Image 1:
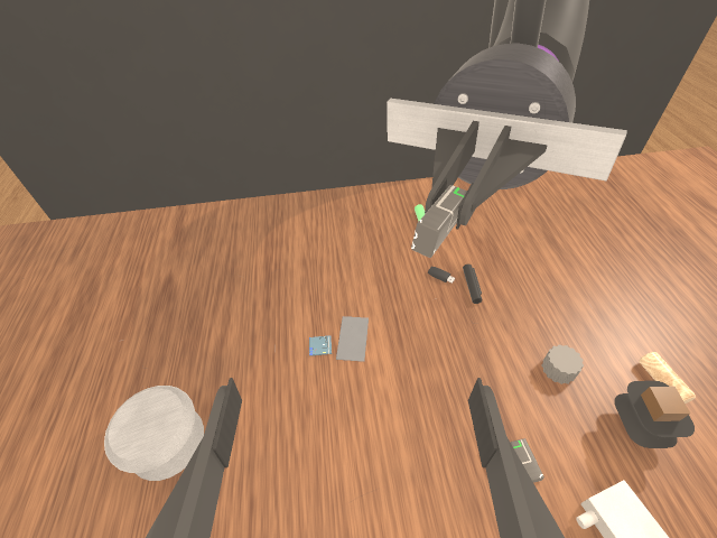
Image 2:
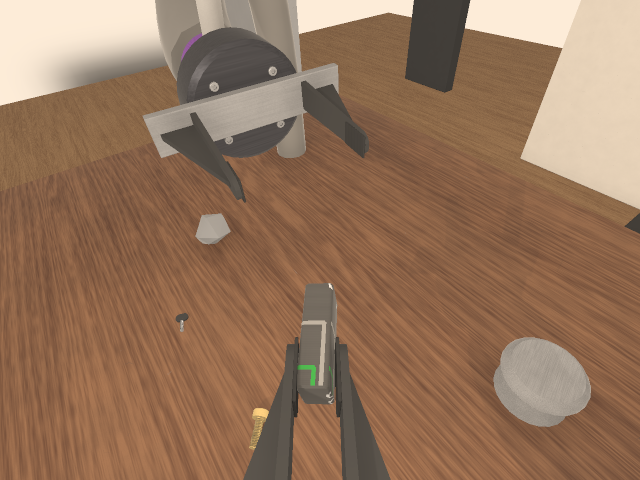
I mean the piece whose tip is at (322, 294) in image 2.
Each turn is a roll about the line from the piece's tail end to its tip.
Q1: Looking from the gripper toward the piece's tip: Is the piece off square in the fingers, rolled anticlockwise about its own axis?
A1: yes
